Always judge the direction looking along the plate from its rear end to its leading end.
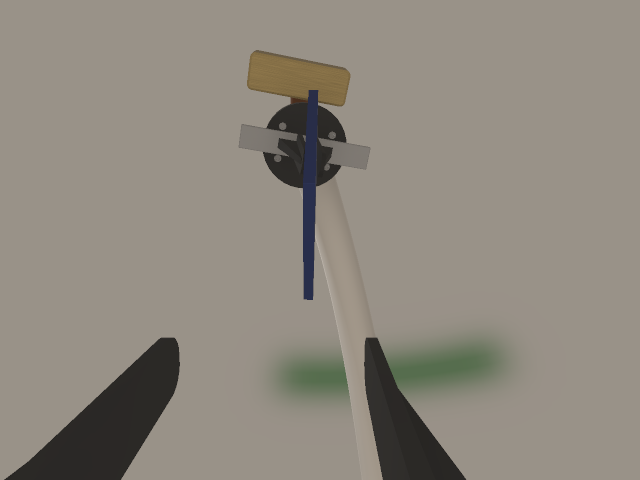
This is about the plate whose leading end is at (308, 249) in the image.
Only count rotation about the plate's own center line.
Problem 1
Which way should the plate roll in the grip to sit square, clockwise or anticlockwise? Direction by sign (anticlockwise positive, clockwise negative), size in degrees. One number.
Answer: 10
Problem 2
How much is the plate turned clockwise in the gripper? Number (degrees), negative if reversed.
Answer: 10
